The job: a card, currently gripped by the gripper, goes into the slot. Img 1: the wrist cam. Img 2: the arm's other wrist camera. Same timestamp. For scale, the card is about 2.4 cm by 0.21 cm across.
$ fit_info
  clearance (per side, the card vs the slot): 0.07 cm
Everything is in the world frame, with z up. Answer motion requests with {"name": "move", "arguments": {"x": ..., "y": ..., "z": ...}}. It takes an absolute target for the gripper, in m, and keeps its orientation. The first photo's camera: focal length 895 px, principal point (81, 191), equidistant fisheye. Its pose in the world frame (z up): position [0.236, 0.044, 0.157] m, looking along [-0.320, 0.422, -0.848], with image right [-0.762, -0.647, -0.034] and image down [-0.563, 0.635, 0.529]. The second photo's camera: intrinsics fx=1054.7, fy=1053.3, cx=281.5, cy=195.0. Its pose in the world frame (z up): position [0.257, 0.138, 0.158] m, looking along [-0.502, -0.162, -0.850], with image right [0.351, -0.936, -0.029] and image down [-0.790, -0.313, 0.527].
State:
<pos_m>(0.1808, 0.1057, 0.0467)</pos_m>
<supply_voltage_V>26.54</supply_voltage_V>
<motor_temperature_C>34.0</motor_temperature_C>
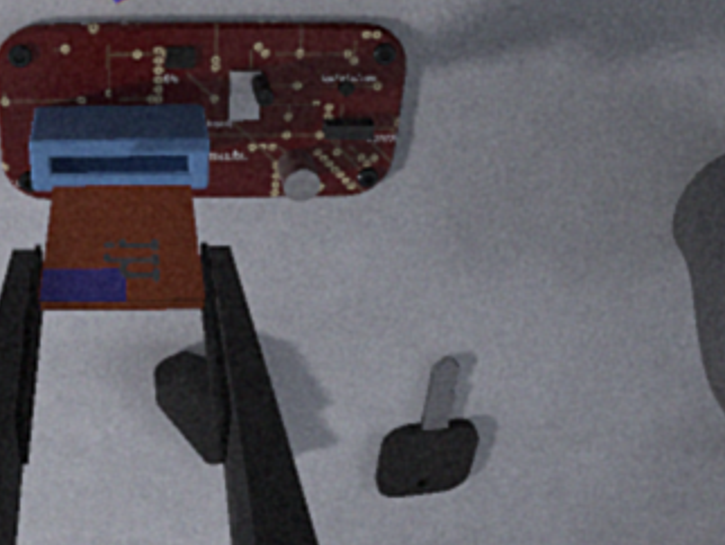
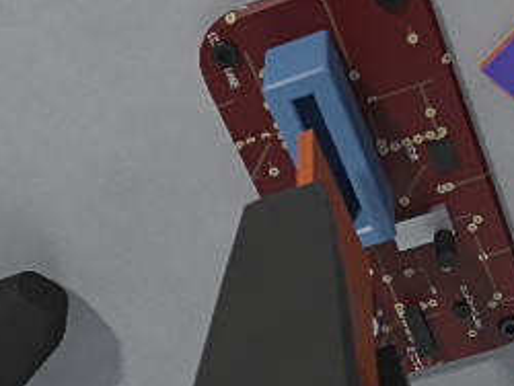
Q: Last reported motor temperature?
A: 34.0 C
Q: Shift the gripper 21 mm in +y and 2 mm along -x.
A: {"name": "move", "arguments": {"x": 0.1788, "y": 0.1267, "z": 0.0467}}
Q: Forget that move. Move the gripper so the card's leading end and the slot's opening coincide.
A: {"name": "move", "arguments": {"x": 0.1809, "y": 0.1061, "z": 0.0382}}
